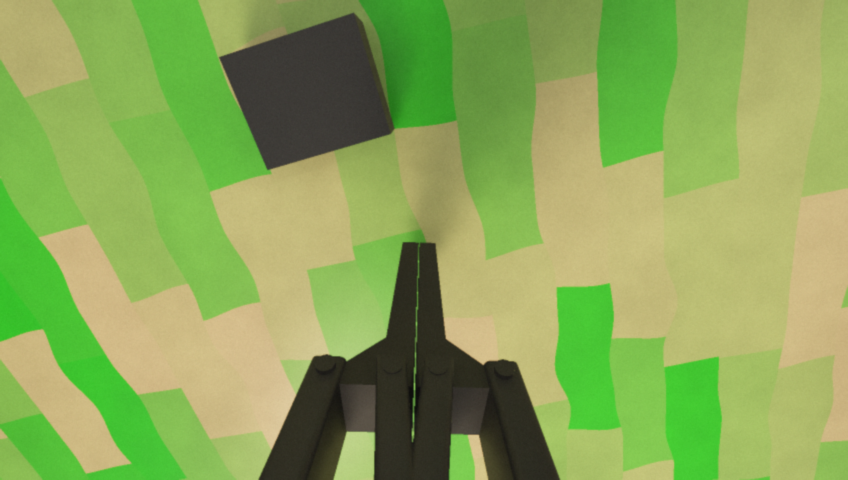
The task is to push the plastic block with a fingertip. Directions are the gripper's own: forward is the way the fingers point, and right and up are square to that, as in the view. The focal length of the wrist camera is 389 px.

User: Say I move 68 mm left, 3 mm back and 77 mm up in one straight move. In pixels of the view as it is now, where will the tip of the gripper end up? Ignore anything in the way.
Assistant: (133, 2)

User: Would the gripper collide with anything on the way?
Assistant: No.
